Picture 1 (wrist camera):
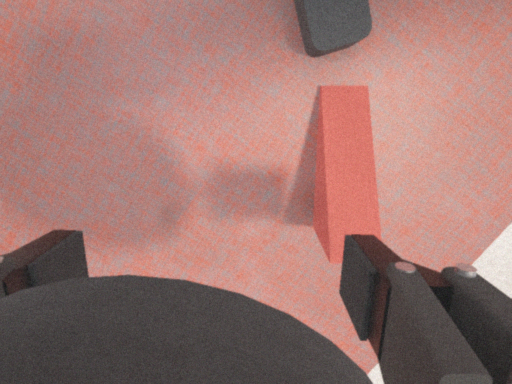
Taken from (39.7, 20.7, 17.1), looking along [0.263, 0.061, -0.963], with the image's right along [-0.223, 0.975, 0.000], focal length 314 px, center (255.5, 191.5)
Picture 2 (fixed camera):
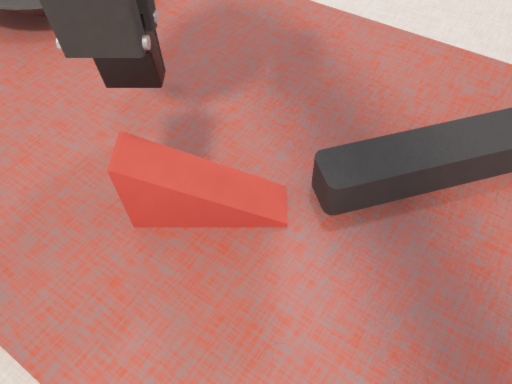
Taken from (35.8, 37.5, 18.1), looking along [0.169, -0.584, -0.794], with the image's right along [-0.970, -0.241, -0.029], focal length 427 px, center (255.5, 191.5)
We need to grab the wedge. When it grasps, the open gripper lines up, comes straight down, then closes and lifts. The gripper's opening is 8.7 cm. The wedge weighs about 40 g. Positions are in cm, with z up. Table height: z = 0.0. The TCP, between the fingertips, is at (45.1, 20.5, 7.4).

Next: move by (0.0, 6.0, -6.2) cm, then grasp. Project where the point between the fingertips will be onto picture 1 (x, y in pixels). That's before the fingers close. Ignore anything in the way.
(337, 230)

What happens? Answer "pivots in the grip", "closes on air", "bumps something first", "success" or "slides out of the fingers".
success
